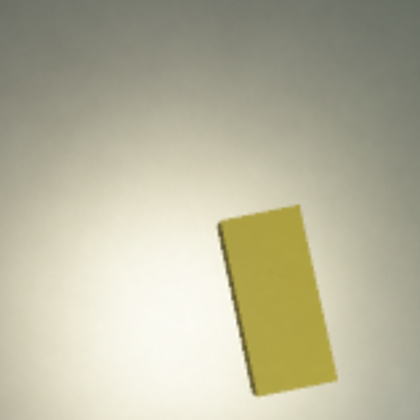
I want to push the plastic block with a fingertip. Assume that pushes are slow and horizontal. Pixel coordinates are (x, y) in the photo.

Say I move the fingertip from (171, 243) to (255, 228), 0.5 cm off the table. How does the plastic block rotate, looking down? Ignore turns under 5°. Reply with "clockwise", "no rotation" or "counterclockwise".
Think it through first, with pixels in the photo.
In the photo, it goes mostly right.
The center of mass is at (275, 300).
The push's line passes above the center of mass.
Pushing right, above the center of mass, turns it clockwise.
Answer: clockwise
